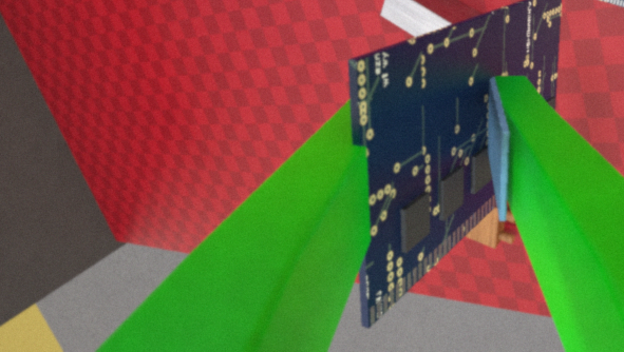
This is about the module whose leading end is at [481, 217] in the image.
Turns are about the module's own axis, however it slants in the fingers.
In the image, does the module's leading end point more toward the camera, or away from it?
away
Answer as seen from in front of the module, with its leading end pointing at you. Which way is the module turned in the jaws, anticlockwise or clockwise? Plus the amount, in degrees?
anticlockwise, 30°
